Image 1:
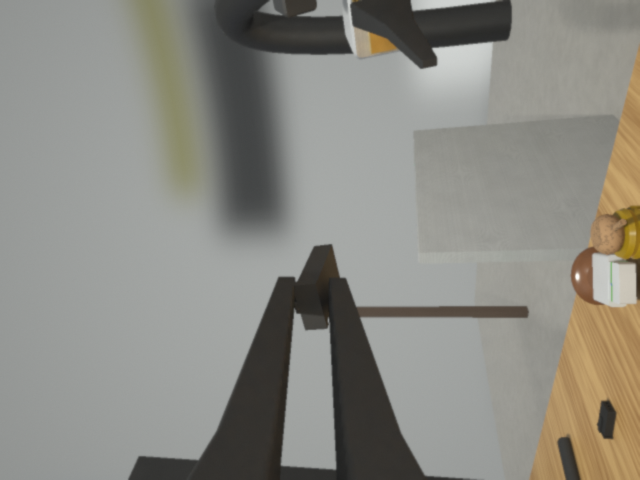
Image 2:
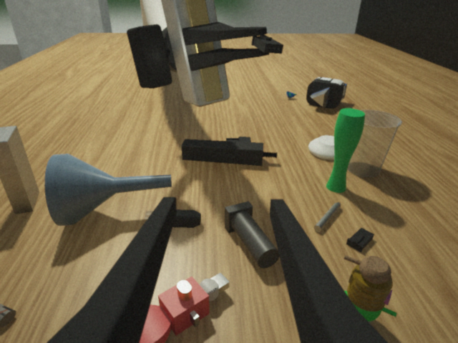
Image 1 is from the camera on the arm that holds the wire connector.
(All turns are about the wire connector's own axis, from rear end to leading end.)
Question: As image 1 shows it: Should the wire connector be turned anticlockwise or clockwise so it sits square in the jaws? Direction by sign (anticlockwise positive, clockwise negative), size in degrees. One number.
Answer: -15
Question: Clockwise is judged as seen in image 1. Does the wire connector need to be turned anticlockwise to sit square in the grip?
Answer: No
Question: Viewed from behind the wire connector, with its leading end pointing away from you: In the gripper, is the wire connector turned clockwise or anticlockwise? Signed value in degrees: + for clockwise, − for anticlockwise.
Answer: -15
